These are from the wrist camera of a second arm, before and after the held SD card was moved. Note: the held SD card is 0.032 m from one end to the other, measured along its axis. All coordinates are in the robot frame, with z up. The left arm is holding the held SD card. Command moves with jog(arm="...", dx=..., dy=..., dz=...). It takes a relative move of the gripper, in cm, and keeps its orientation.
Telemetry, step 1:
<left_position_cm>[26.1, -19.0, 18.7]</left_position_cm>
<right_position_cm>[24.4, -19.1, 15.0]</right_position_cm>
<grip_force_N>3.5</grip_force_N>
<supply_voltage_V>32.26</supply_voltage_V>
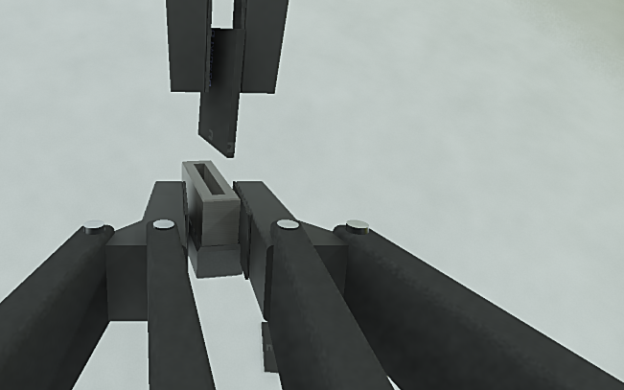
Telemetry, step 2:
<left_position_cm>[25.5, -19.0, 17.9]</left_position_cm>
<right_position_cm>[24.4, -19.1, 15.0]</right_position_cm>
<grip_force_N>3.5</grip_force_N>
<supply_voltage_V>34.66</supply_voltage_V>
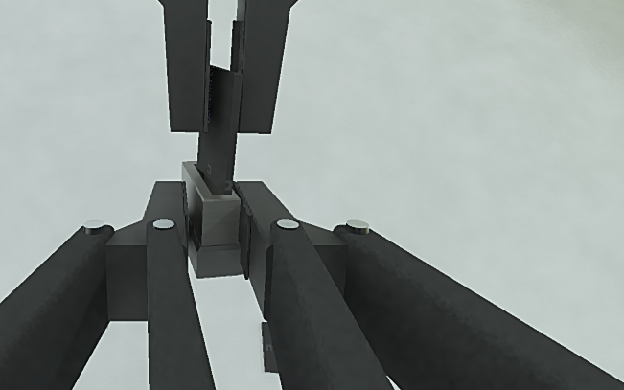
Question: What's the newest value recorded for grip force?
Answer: 3.5 N

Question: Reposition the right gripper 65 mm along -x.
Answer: jog(arm="right", dx=-6.5, dy=0.0, dz=0.0)

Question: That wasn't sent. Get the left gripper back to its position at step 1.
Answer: jog(arm="left", dx=0.6, dy=0.0, dz=0.8)
